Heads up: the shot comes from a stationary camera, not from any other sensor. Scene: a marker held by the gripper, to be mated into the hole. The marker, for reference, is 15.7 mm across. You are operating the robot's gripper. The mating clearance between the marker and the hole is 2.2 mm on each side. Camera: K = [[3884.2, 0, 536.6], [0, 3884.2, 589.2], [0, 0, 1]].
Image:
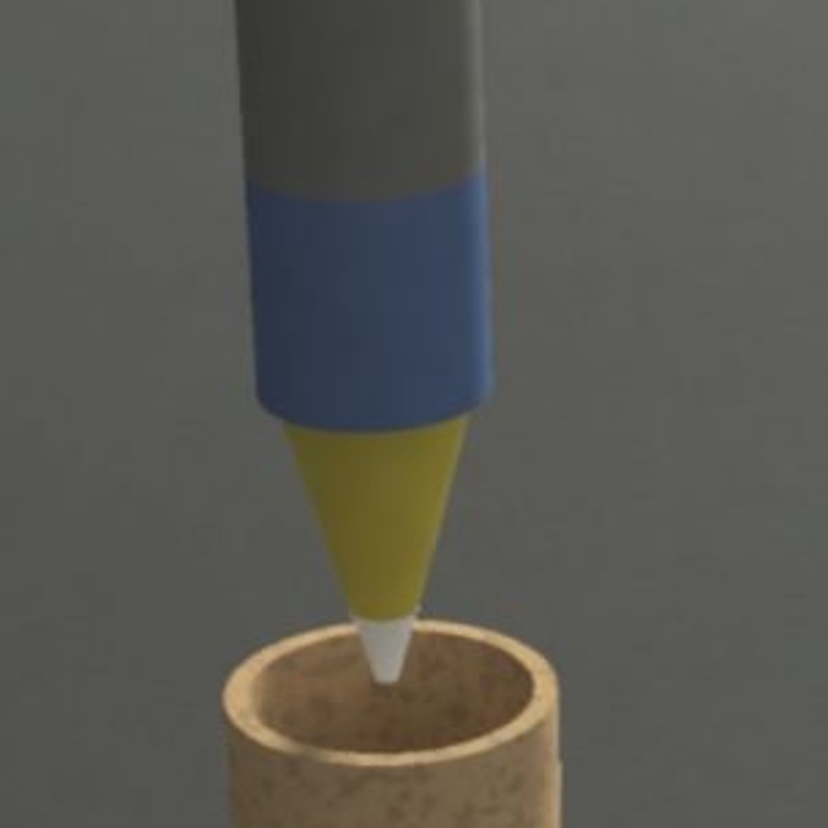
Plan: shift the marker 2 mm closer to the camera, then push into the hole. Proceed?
Not yet. That move goes the wrong way. Move the marker 2 mm farther from the camera. Then guide it straight in.
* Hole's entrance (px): (390, 689)
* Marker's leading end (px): (386, 677)
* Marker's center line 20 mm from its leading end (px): (374, 407)
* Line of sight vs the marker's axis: 65°
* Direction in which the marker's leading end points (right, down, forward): [0.02, 0.91, 0.41]
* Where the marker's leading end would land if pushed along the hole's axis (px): (387, 701)
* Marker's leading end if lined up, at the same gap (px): (390, 666)
